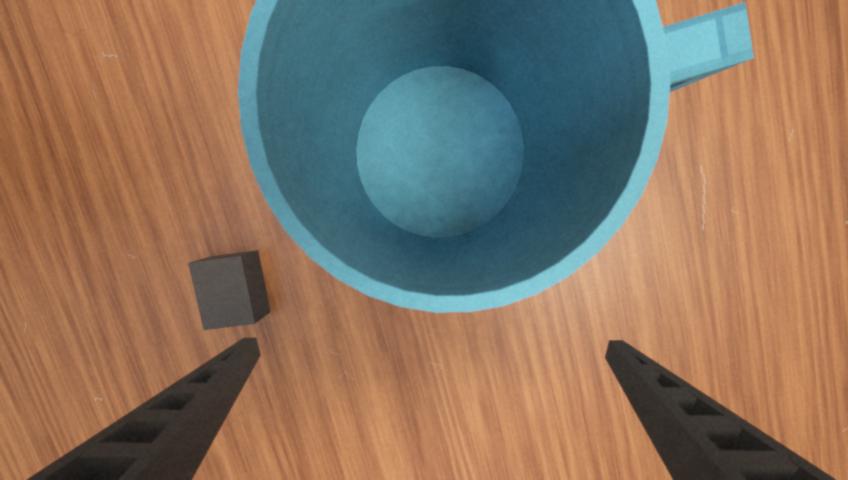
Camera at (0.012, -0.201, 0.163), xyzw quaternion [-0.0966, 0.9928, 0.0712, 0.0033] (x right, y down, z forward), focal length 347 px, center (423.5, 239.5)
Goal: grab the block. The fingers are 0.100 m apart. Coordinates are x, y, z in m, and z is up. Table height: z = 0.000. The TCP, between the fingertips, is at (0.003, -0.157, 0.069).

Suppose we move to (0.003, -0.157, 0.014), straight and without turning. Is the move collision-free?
Yes.

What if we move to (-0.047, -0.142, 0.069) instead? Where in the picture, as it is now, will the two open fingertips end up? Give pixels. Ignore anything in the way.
(416, 427) and (758, 431)

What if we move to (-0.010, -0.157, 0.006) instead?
(351, 291) and (565, 292)

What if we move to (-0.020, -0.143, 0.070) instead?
(329, 408) and (673, 411)

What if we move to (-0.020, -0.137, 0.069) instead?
(324, 425) and (663, 429)
